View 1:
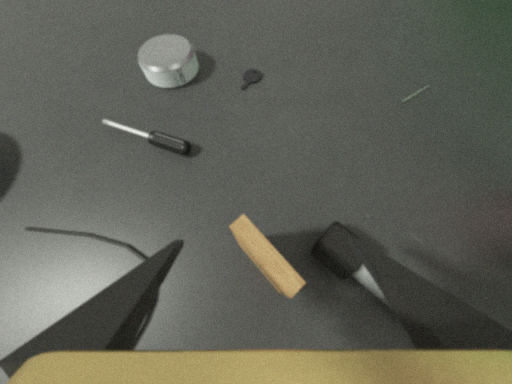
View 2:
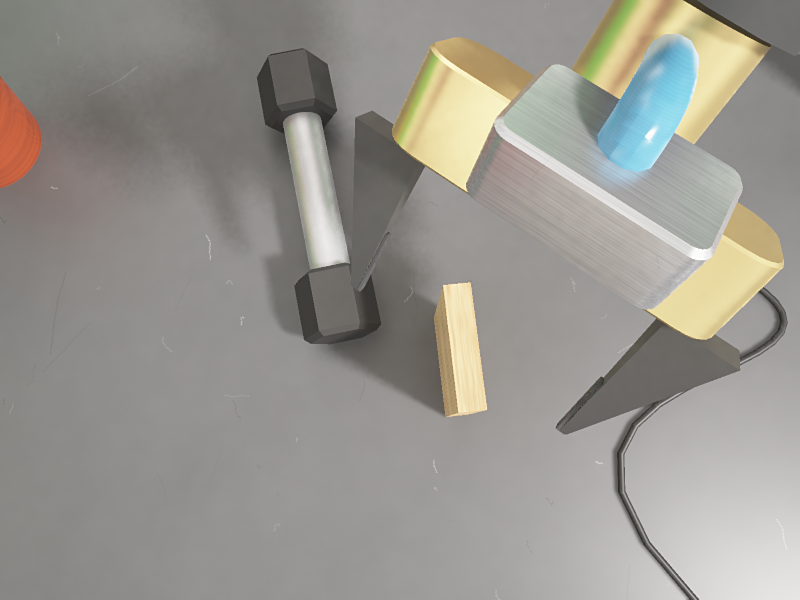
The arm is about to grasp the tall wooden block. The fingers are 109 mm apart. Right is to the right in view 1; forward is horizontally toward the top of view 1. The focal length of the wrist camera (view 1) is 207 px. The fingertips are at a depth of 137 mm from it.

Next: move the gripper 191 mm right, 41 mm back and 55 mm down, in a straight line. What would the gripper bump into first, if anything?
The tall wooden block

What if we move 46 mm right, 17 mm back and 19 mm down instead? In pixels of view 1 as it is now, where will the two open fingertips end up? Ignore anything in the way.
(253, 270) and (407, 269)

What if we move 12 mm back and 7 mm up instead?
(177, 258) and (356, 257)
